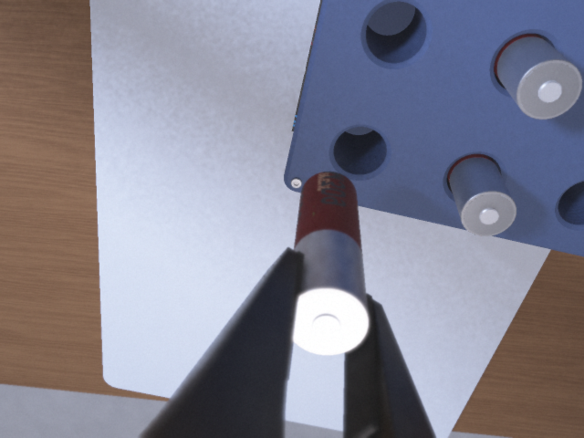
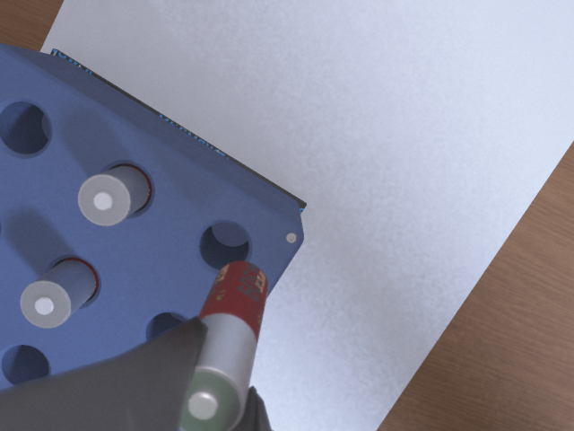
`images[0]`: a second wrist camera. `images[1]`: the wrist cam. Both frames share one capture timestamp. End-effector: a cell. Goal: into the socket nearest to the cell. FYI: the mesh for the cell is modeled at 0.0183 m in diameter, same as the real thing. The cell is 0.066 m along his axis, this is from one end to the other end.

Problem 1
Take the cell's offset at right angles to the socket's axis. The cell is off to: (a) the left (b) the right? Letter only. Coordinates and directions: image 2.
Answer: b
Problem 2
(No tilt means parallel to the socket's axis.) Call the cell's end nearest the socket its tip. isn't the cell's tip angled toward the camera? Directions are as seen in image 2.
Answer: yes
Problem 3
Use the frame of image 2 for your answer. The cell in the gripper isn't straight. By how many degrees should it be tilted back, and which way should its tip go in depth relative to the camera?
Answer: 5.2°, tip away from the camera
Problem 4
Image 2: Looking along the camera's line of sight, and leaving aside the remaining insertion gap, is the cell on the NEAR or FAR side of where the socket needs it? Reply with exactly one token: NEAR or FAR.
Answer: FAR
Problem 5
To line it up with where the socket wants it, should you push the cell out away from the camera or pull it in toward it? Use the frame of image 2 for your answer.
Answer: Pull in
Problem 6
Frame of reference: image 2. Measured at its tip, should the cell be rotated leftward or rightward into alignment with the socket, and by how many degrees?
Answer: Leftward, 1.7°
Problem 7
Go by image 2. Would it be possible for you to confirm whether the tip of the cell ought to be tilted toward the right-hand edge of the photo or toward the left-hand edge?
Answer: It ought to be tilted toward the left-hand edge.
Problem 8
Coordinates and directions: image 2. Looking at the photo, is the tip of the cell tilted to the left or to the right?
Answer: To the right.
